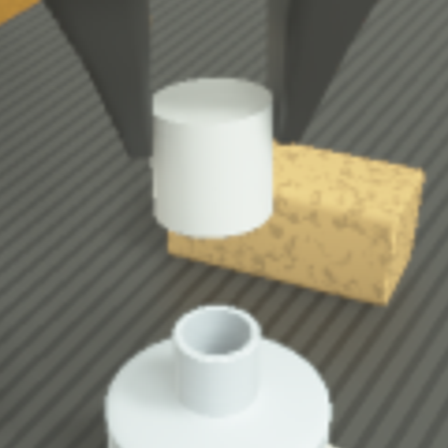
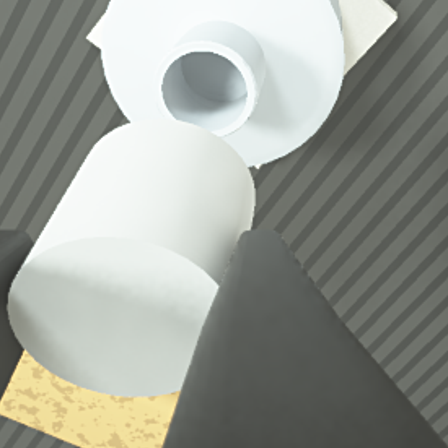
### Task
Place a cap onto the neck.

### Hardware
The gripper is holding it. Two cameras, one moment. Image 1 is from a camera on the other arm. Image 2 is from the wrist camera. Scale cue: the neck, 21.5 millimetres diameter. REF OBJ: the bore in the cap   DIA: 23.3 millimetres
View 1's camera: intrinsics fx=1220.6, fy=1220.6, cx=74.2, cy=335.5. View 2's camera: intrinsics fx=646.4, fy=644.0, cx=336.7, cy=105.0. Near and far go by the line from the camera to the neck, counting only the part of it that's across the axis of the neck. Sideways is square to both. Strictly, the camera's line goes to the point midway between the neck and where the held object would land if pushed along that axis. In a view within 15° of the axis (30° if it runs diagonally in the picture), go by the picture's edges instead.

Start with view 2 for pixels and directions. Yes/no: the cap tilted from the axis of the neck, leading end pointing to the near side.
yes
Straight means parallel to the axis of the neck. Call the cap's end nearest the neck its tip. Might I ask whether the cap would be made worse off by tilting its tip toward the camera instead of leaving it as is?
Yes
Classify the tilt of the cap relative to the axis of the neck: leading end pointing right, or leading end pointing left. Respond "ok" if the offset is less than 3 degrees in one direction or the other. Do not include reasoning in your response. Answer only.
left
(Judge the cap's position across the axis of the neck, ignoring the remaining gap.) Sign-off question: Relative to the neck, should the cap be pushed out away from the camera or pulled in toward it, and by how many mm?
In toward the camera, 5.2 mm
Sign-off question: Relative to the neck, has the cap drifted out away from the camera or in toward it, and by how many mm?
Out away from the camera, 5.2 mm
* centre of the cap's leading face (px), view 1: (213, 211)
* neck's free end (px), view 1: (216, 332)
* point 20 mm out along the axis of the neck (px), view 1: (216, 268)
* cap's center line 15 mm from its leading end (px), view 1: (211, 152)
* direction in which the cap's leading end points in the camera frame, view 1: [0.09, 0.84, 0.53]
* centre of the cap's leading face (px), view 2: (169, 191)
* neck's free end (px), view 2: (204, 92)
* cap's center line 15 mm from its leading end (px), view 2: (147, 254)
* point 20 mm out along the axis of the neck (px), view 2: (183, 128)
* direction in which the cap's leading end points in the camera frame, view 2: [-0.02, -0.47, 0.88]
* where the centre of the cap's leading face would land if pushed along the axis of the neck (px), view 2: (206, 119)
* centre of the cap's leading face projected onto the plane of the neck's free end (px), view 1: (213, 316)
